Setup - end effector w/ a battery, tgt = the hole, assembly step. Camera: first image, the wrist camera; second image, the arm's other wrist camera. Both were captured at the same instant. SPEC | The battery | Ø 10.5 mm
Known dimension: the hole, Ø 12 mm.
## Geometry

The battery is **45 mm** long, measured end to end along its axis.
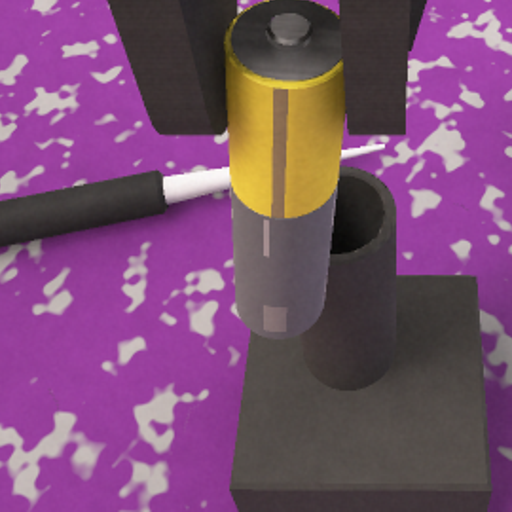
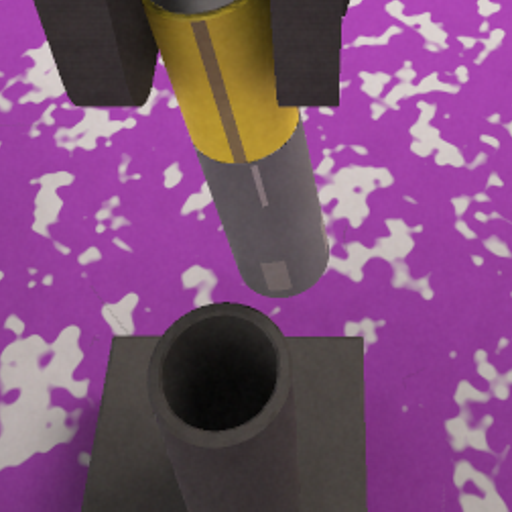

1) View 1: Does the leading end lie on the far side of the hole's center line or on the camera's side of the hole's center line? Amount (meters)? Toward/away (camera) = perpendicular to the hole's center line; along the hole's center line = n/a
0.0111 m to the camera's side

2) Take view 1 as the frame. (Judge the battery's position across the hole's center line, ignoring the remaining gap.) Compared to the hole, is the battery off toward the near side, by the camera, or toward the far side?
Toward the near side, 11.1 mm.

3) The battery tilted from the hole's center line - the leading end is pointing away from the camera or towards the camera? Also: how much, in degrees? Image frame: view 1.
1 degree away

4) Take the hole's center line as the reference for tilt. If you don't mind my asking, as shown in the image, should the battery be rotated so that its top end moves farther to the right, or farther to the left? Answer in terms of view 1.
Its top end should move 6° farther to the left.

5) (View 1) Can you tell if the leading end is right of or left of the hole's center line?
left

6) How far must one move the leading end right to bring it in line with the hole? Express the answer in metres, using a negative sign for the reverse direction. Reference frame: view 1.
+0.0085
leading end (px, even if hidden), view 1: x=280, y=298
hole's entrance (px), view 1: x=338, y=211
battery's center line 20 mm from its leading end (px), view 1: x=283, y=202
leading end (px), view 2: x=283, y=256
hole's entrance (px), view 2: x=219, y=369
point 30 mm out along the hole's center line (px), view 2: x=188, y=210
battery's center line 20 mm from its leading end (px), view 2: x=253, y=151
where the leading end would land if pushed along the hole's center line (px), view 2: x=284, y=259
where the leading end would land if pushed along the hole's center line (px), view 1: x=281, y=300

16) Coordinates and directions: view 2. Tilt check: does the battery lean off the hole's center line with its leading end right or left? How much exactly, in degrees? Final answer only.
6 degrees right

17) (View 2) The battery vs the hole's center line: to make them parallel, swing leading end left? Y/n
yes

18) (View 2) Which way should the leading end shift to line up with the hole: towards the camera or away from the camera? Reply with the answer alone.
towards

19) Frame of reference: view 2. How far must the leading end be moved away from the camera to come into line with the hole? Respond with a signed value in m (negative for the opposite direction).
-0.0112
